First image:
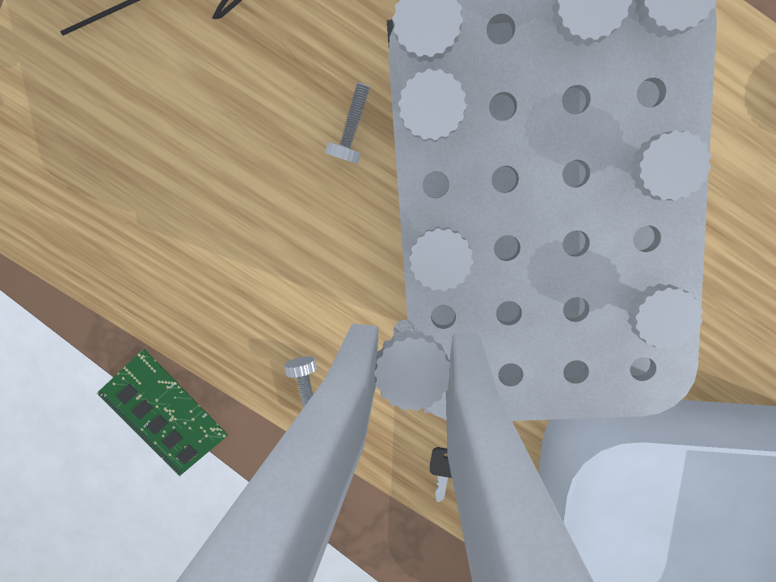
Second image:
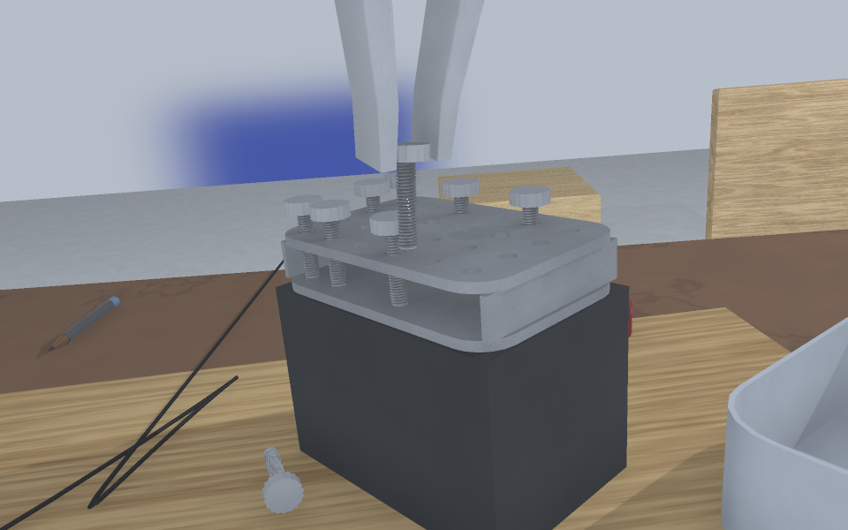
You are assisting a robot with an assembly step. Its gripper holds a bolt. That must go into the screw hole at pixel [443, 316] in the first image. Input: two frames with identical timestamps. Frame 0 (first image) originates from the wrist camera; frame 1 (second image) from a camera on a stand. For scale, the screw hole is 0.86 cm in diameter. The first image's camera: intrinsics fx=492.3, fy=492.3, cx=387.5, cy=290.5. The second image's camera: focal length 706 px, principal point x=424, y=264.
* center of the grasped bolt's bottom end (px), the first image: x=404, y=331
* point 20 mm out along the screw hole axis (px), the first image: x=445, y=334
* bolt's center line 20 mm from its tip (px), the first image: x=408, y=349
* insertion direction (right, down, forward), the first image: [0.08, -0.21, 0.97]
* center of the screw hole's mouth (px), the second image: x=430, y=261
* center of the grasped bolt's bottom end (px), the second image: x=408, y=247
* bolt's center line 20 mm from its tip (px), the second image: x=406, y=197
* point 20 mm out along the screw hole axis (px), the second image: x=427, y=214
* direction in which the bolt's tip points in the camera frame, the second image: [0.02, 0.97, 0.23]
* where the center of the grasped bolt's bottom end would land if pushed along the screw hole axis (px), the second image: x=410, y=270
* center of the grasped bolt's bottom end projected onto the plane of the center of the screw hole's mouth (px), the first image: x=406, y=323

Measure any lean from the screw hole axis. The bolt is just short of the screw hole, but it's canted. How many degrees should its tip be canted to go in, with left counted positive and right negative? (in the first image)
-5°

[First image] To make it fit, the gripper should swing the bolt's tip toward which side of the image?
Right

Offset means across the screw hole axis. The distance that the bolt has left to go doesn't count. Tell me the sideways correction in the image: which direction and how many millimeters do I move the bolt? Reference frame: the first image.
Right, 12.8 mm

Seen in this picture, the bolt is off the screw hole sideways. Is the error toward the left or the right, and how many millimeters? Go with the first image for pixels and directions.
Toward the left, 12.8 mm

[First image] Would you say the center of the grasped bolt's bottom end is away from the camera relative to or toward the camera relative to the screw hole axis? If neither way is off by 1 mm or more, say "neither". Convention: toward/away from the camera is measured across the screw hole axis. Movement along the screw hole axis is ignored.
away

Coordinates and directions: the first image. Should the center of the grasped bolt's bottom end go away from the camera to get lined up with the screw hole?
no

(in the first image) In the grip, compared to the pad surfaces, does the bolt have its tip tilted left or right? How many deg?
left, 5°

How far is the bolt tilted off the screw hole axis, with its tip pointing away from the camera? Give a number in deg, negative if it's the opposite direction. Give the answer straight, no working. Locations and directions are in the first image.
2

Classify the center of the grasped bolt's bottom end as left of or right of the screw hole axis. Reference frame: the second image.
left

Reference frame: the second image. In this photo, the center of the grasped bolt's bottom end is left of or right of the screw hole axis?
left
